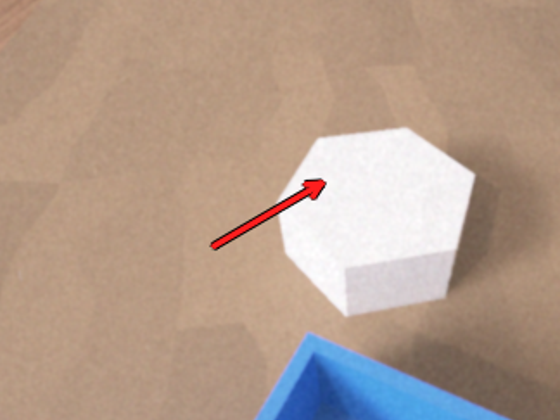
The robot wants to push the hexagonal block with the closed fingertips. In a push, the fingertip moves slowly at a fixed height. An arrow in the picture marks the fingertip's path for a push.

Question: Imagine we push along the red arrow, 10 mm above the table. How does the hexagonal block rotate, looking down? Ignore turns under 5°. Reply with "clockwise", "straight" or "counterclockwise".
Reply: clockwise
